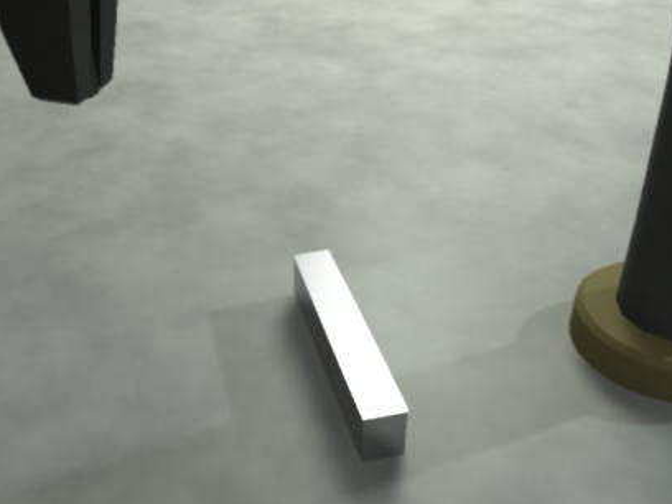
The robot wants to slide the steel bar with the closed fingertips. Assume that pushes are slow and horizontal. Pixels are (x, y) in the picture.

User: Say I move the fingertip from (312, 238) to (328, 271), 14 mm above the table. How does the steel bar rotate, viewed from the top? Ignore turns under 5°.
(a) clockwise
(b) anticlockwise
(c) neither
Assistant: c
